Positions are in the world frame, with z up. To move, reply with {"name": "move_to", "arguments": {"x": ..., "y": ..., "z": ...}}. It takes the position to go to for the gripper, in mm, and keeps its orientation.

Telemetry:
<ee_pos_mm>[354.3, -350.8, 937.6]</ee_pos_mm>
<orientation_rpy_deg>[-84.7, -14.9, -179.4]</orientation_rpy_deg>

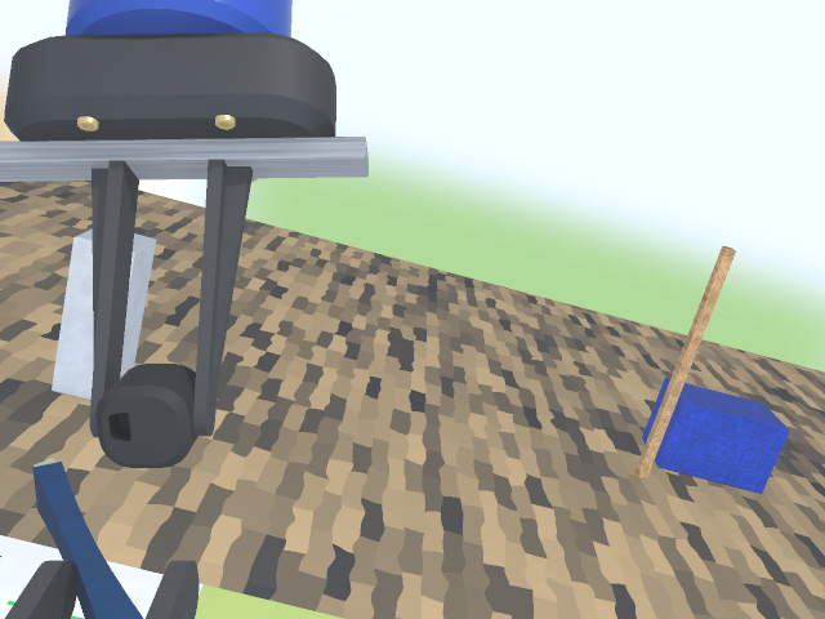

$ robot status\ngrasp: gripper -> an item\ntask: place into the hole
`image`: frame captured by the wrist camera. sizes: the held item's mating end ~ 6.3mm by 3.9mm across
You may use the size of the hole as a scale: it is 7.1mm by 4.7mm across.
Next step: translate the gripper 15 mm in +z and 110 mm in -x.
{"name": "move_to", "arguments": {"x": 244.3, "y": -350.8, "z": 952.6}}
